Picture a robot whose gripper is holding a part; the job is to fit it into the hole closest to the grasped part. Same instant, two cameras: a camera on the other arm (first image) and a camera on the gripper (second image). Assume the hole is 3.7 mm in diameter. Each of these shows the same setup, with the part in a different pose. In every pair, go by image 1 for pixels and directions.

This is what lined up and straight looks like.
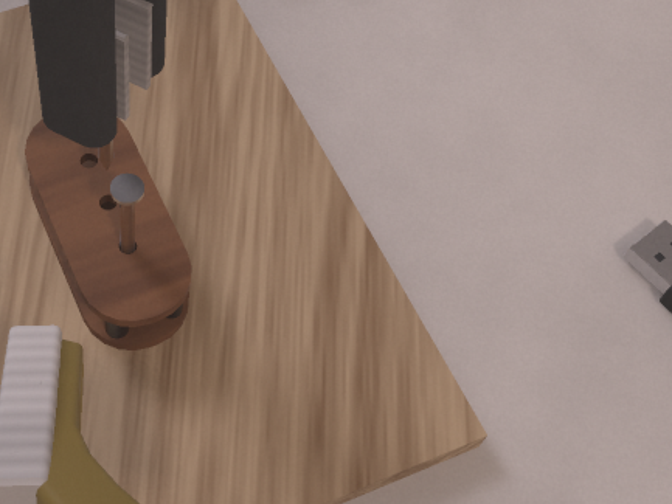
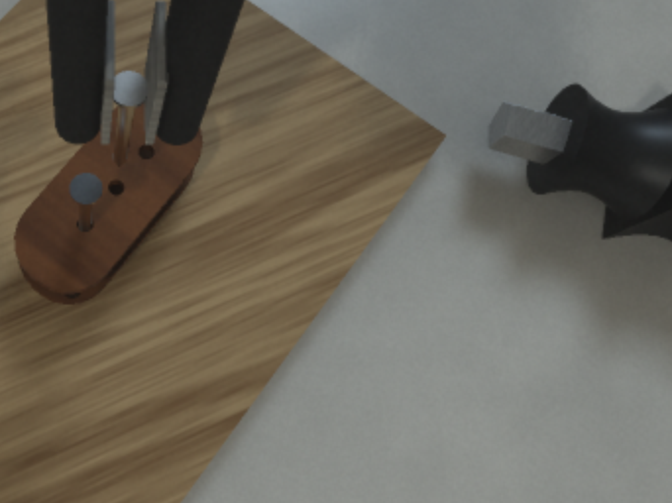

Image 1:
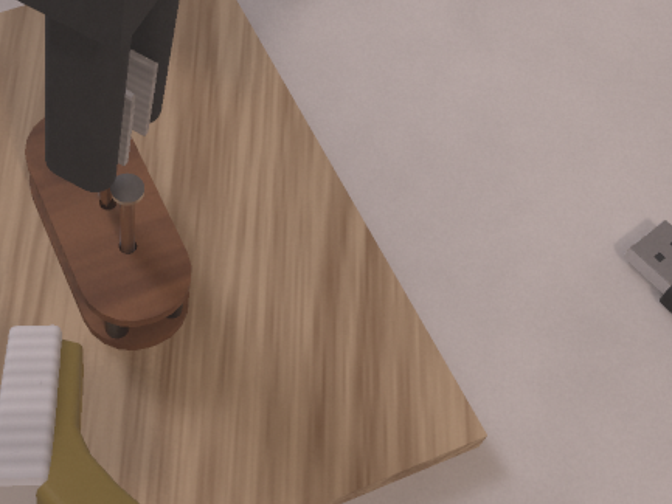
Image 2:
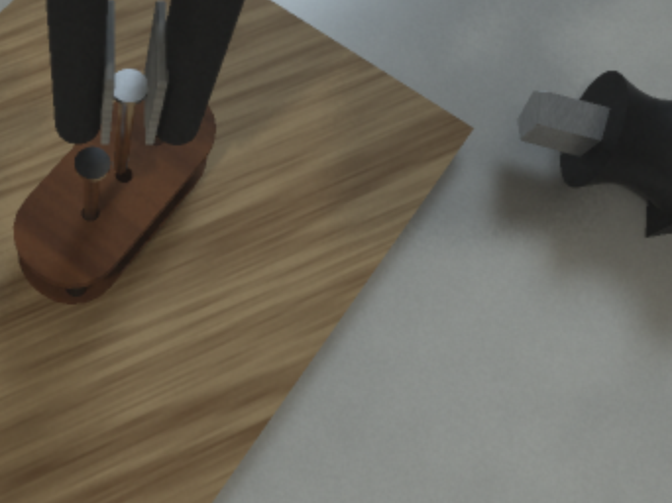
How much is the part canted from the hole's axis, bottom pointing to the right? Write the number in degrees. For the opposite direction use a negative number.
0

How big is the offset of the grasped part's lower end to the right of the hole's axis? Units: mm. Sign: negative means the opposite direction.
0

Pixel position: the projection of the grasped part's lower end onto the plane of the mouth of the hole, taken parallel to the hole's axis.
[106, 206]
